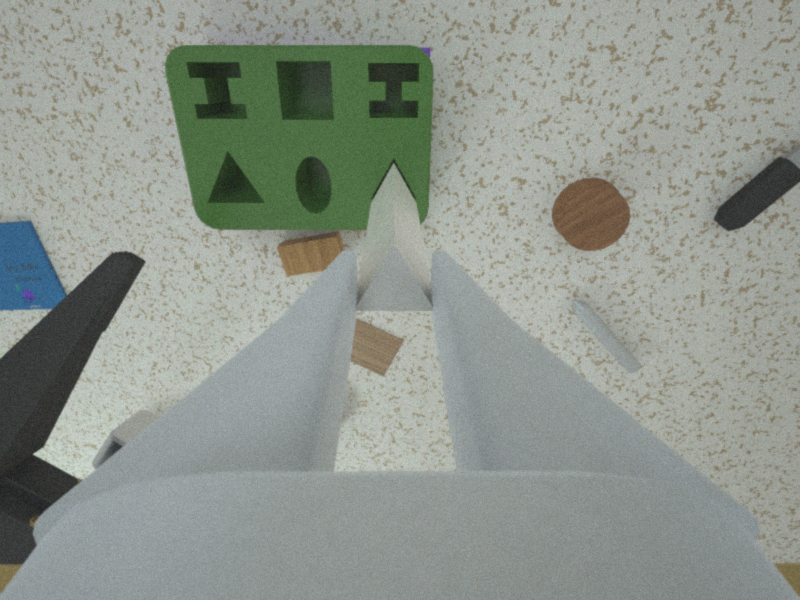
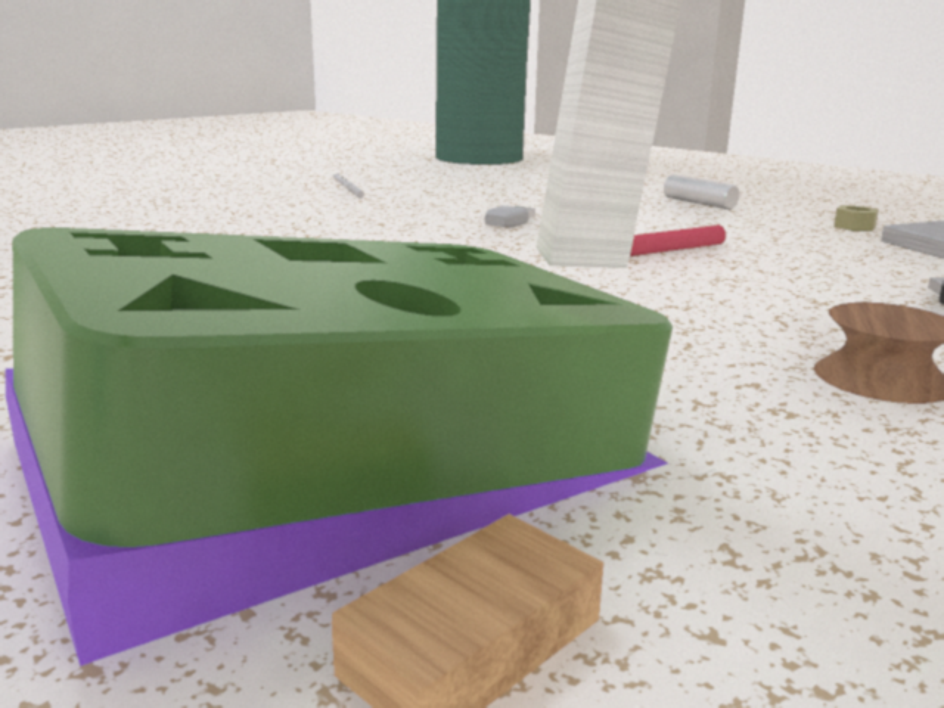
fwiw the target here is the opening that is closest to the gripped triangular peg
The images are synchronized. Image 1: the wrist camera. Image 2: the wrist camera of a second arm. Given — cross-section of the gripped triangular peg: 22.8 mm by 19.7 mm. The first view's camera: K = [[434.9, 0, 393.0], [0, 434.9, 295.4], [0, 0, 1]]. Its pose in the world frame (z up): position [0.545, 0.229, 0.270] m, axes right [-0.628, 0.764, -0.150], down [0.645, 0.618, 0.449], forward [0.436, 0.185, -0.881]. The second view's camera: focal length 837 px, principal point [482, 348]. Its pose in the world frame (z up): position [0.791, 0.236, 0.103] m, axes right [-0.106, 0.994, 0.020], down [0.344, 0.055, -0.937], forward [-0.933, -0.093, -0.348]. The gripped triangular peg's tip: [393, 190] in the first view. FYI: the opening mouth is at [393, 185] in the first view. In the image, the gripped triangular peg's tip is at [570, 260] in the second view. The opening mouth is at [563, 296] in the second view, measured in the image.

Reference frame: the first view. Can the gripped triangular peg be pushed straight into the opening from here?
Yes. It's lined up and straight, so slide it straight in.
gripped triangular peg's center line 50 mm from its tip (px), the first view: [393, 221]
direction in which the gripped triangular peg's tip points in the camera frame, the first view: [0.00, -0.46, 0.89]
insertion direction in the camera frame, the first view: [0.00, -0.45, 0.89]
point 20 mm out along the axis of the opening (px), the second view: [578, 209]
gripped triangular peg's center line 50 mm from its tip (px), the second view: [613, 27]
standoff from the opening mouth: 9 mm
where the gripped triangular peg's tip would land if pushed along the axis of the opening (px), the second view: [564, 297]
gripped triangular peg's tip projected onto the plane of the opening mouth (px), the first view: [393, 186]

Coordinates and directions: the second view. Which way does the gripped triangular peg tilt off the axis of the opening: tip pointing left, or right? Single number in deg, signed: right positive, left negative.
-1
